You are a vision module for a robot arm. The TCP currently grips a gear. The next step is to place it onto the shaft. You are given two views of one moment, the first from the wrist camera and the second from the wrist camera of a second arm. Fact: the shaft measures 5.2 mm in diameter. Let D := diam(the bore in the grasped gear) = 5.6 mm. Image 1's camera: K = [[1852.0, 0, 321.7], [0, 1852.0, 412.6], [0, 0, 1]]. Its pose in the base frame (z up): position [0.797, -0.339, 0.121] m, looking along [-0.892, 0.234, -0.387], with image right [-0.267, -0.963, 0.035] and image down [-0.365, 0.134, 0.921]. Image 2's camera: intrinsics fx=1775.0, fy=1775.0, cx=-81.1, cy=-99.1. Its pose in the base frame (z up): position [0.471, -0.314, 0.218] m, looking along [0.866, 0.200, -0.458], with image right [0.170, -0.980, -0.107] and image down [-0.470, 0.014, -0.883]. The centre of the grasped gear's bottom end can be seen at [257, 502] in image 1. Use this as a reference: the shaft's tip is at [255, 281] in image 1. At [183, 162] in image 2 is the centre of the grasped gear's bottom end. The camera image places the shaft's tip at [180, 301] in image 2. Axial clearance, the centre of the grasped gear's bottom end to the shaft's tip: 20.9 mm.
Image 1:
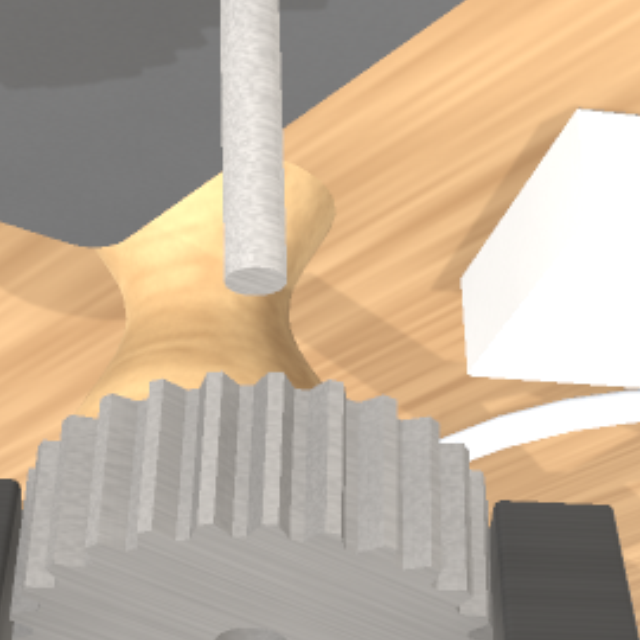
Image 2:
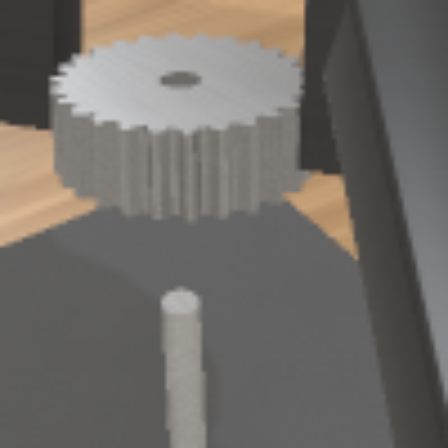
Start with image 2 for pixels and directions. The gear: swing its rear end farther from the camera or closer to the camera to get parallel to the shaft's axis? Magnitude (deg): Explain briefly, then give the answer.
If it were straight, the gear would be seen about 54° from end-on
It's seen about 65° from end-on
Its rear end leans 65 - 54 = 11° farther from the camera, so its leading end points closer to the camera
Final answer: 11° closer
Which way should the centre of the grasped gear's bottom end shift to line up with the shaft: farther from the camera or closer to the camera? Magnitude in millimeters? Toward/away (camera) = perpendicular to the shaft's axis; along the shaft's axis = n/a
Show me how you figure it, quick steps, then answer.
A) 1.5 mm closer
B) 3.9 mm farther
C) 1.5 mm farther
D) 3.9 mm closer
Image 2: leading end at [183, 162], shaft at [180, 301]
Image 1: leading end at [257, 502], shaft at [255, 281]
Let g be the gap along the axis, d the offset away from image 2's camera, and s the offset to the right in image 2
s ≈ 1.3 mm
In image 2 it looks 18.5 mm out along the axis: 0.76 g + 0.65 d = 18.5
In image 1 it looks 16.8 mm out along the axis: 0.89 g - 0.42 d - 0.16 s = 16.8
Solving: g = 21.0 mm, d = 3.9 mm
Final answer: D
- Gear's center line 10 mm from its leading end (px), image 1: [252, 619]
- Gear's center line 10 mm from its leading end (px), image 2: [180, 94]
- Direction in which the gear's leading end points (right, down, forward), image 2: [0.07, 0.96, 0.28]
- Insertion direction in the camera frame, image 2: [0.11, 0.88, 0.46]
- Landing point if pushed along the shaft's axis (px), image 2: [188, 283]
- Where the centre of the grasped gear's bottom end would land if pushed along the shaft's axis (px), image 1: [252, 258]
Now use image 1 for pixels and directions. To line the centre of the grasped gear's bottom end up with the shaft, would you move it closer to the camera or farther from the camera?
Farther
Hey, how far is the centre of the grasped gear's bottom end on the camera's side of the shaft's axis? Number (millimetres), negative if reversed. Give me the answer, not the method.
4.1
